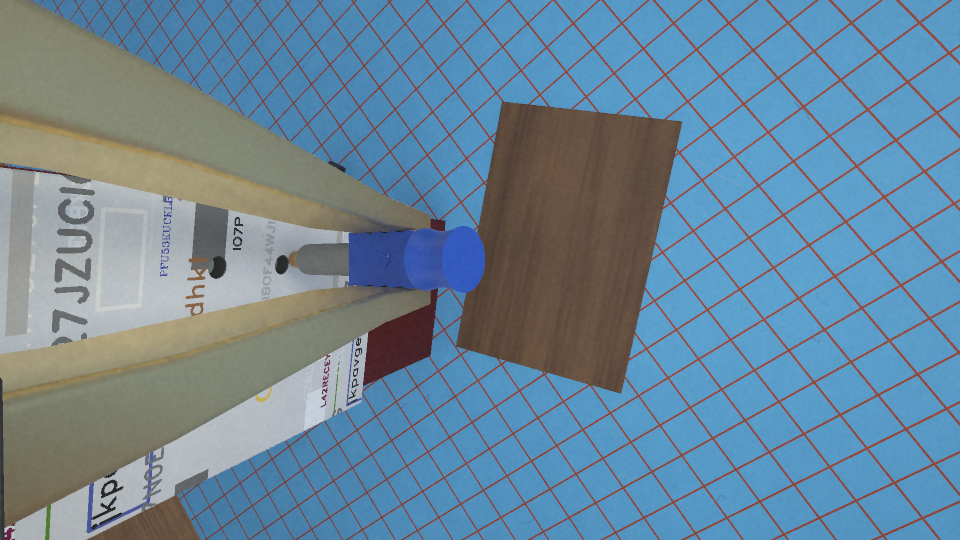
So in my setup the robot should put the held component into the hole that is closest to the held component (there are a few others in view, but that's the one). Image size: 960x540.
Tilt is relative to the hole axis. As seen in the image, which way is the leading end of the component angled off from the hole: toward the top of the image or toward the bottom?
bottom
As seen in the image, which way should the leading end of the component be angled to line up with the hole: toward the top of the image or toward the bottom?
top
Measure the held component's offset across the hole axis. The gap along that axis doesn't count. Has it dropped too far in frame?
No
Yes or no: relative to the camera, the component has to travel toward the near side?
Yes
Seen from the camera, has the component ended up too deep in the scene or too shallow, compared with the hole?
Too deep
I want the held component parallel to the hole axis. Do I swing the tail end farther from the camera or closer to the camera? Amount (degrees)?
farther, 19 degrees
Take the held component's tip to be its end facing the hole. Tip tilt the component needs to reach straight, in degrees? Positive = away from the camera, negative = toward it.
-19°
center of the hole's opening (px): (282, 264)
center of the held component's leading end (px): (295, 259)
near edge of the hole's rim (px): (275, 263)
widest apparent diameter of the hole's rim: 18 px
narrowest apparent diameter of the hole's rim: 12 px
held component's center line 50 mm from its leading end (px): (406, 259)
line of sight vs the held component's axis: 32 degrees
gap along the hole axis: 0.18 cm
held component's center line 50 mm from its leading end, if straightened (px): (439, 282)
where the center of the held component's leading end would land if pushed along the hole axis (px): (290, 258)
